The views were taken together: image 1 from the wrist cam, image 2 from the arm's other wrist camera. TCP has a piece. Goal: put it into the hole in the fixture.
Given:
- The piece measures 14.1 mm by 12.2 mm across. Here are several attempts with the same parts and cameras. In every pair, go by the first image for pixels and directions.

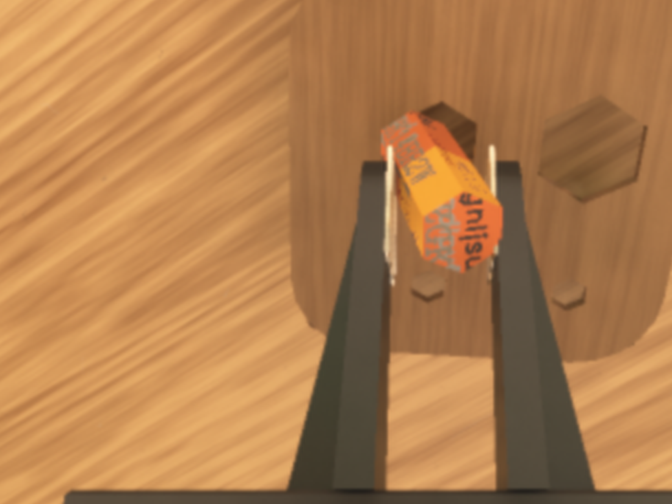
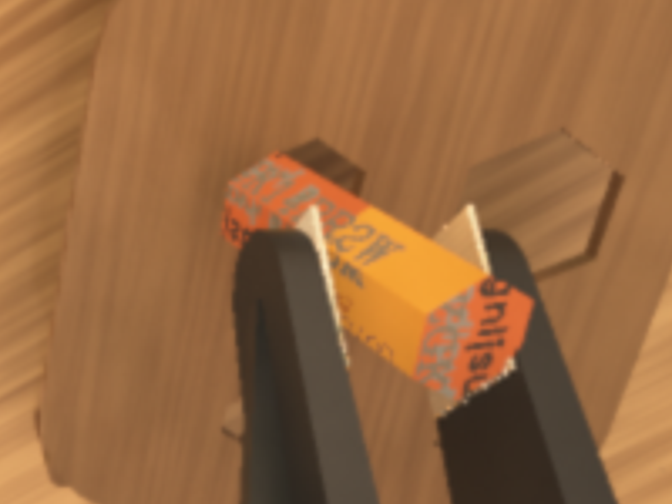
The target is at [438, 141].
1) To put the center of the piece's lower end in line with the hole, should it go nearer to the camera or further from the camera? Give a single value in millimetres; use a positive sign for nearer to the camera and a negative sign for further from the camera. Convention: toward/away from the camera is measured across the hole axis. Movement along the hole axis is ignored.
0
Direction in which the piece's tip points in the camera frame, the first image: [-0.24, -0.40, 0.88]

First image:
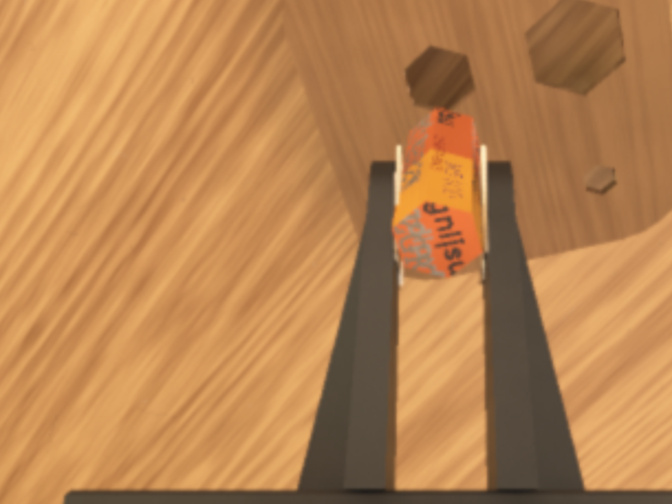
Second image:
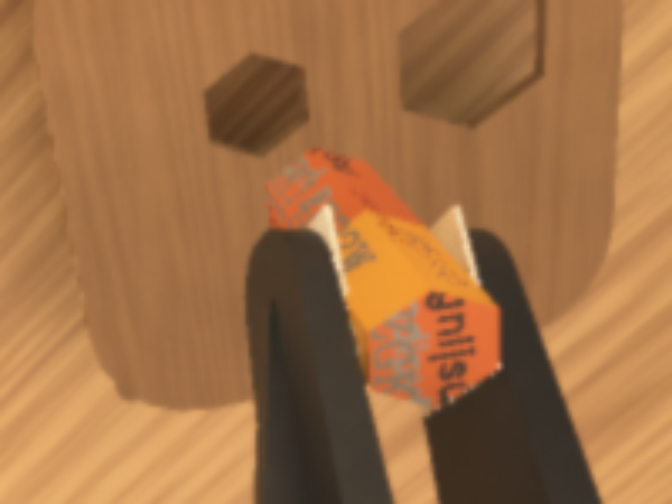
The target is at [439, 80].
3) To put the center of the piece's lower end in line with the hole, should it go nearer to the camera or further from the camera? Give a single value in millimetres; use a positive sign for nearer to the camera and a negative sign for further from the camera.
+4
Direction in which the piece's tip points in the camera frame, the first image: [0.04, -0.46, 0.89]

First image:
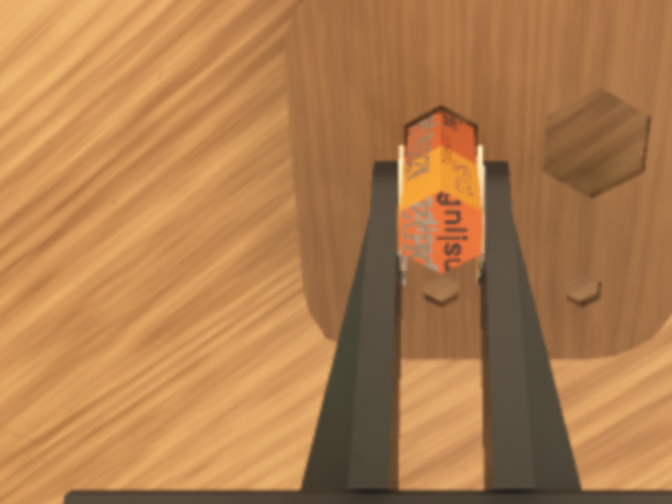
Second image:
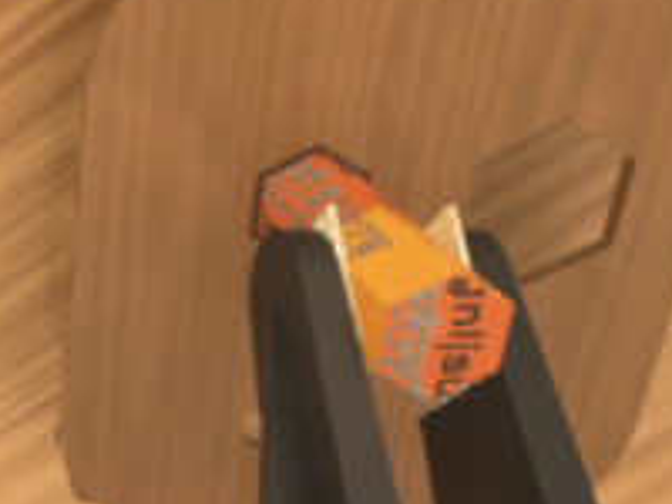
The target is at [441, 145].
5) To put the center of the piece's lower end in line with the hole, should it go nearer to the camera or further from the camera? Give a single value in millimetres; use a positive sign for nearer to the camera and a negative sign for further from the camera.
0
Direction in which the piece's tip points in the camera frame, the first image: [0.00, -0.40, 0.92]

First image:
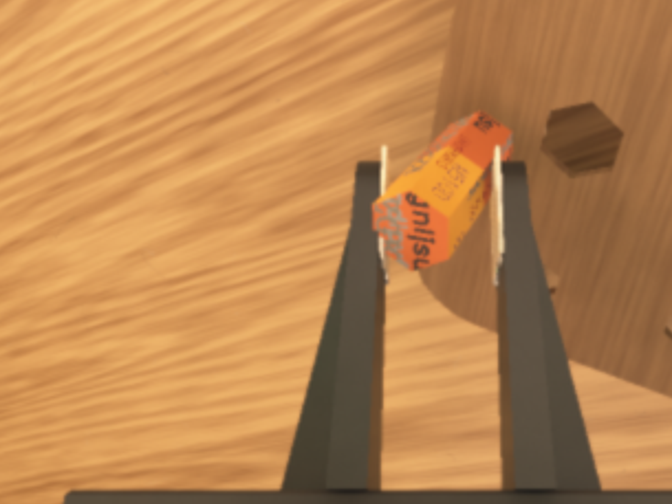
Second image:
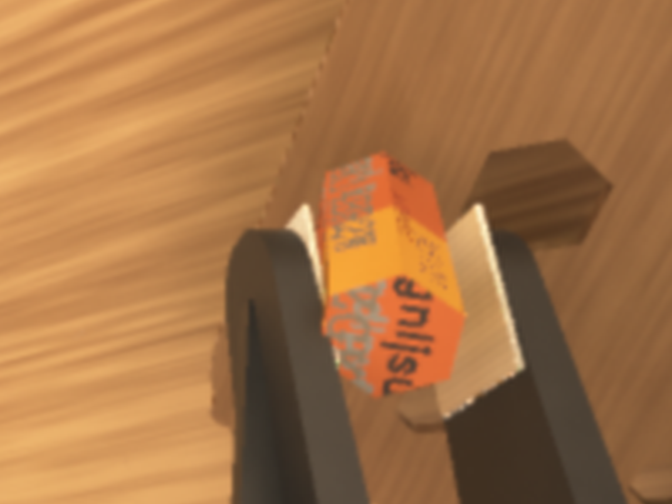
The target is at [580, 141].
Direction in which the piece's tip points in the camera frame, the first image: [0.34, -0.40, 0.85]

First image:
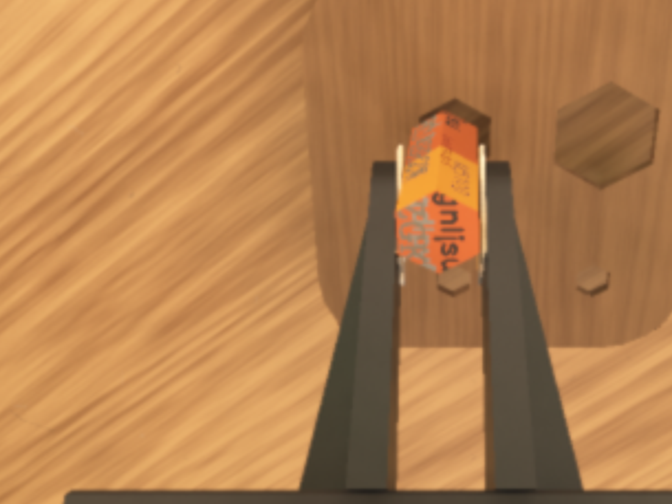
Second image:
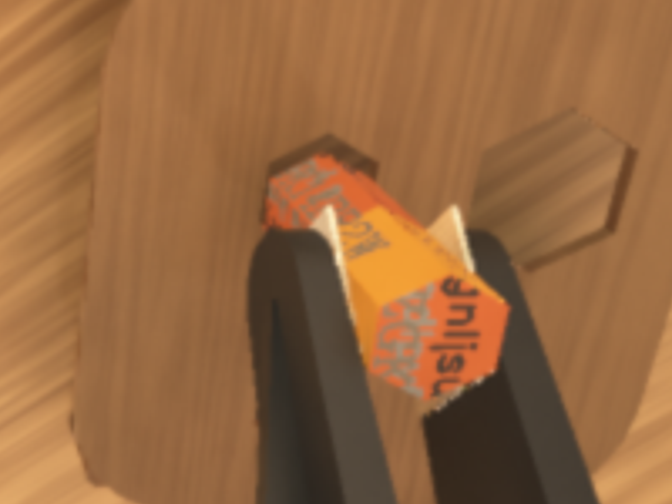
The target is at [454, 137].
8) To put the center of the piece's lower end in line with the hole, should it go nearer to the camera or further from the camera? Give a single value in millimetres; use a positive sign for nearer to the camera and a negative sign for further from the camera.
0
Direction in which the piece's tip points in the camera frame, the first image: [0.04, -0.40, 0.92]

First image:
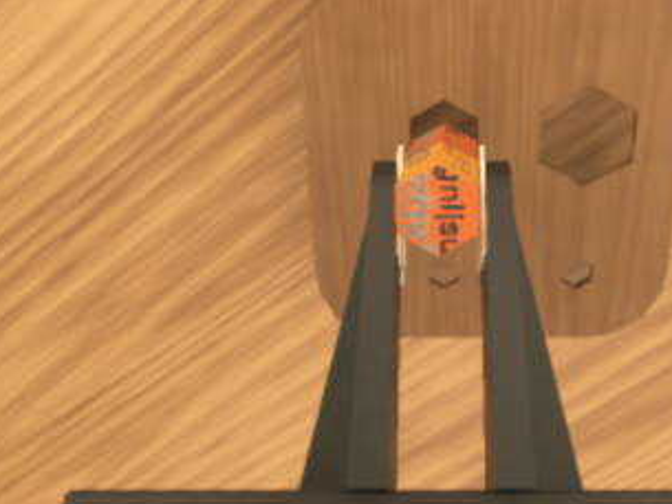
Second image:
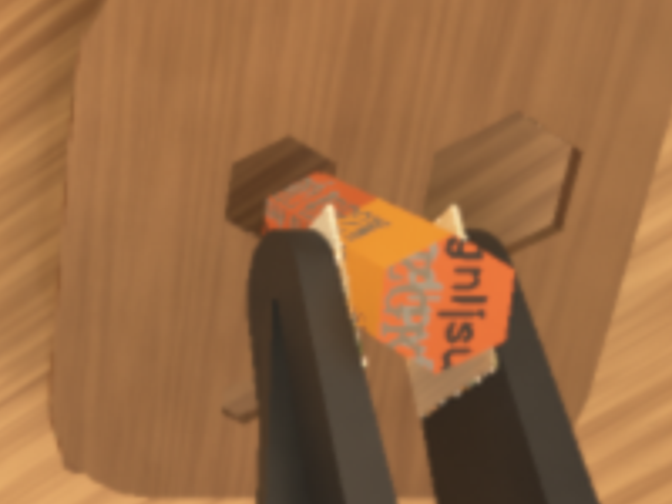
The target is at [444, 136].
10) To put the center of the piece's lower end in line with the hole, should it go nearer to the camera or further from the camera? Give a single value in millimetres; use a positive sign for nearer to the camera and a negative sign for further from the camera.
0
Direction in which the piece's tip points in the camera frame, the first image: [0.04, -0.23, 0.97]
